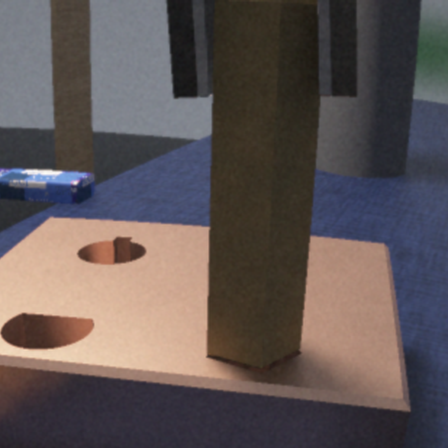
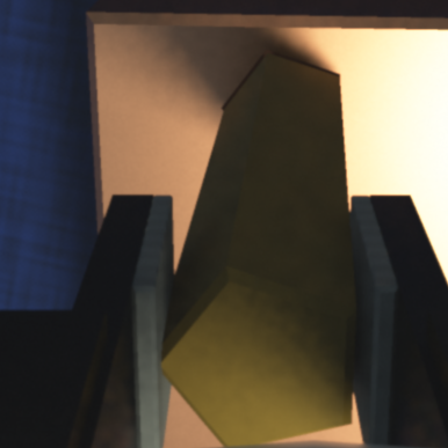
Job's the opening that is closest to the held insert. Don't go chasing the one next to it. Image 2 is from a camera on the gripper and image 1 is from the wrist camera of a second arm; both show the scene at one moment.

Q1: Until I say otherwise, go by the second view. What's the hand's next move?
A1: It's lined up and straight, so slide it straight in.
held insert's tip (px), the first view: (251, 347)
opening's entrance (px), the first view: (251, 347)
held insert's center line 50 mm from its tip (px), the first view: (260, 152)
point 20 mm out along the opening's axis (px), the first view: (255, 274)
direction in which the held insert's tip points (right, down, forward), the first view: [-0.02, 0.85, 0.53]
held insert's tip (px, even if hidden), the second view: (287, 109)
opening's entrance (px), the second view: (286, 109)
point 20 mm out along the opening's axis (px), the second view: (282, 147)
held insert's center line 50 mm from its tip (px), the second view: (276, 223)
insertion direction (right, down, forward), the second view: [0.08, -0.29, 0.95]
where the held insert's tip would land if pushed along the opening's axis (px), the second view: (287, 109)
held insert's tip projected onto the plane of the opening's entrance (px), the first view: (250, 347)
